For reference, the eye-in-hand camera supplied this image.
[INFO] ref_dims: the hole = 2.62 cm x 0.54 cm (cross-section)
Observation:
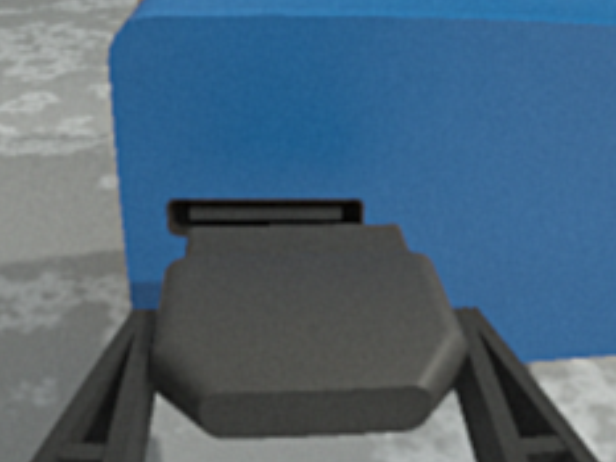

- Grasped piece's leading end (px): (294, 242)
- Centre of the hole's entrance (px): (265, 217)
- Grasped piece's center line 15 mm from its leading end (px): (304, 315)
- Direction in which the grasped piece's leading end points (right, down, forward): [-0.04, -0.41, 0.91]
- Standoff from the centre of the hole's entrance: 11.1 mm
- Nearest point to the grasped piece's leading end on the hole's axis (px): (264, 260)
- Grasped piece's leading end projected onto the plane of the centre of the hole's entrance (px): (292, 200)
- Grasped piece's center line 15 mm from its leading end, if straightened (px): (298, 315)
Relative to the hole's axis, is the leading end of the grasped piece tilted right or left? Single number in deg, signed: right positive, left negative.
-2
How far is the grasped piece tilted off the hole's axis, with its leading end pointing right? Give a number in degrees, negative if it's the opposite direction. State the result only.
-2
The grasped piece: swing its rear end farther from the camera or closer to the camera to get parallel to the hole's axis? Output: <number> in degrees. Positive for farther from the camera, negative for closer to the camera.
0
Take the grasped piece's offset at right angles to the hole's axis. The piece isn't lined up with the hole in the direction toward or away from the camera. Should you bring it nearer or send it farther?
Farther
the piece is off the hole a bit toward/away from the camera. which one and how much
toward, 2.5 mm
